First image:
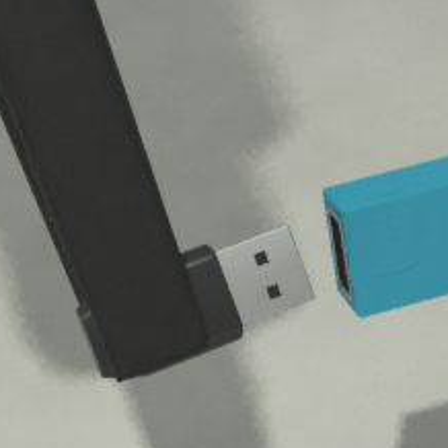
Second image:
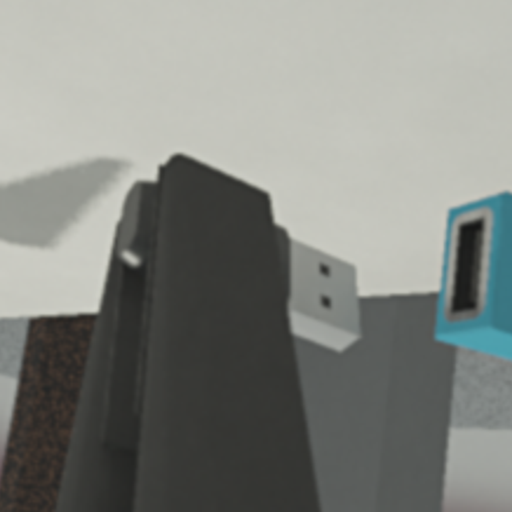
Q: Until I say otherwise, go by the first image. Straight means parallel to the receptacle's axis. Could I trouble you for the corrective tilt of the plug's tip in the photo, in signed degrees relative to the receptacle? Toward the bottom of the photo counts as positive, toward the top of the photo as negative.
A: +6.4°
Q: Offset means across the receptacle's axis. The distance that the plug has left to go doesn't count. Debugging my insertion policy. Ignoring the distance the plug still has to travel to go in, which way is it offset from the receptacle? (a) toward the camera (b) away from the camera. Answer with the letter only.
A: a
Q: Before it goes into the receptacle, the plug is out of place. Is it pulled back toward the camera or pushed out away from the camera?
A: Pulled back
